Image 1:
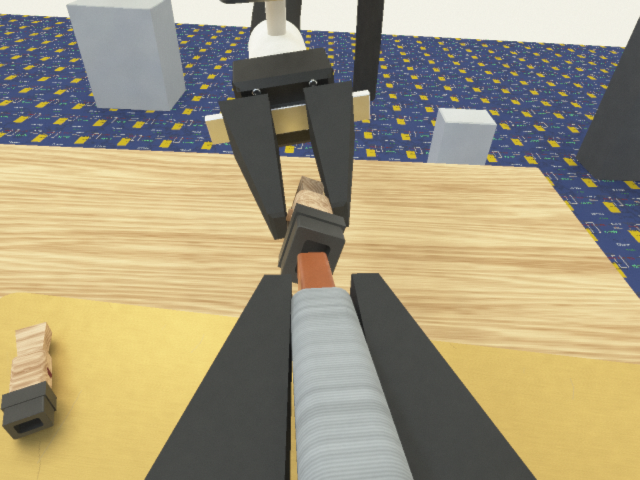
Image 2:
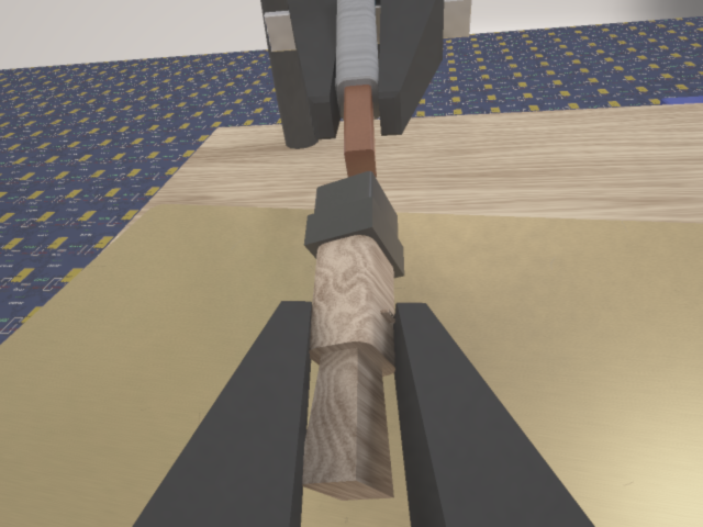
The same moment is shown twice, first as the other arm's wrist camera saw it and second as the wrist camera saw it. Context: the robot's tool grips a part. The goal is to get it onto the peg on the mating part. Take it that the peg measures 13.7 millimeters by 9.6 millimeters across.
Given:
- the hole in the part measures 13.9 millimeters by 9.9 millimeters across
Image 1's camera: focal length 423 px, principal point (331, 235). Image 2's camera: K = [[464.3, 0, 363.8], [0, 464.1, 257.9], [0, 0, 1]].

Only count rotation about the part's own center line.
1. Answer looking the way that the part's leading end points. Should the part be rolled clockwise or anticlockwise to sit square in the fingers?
clockwise
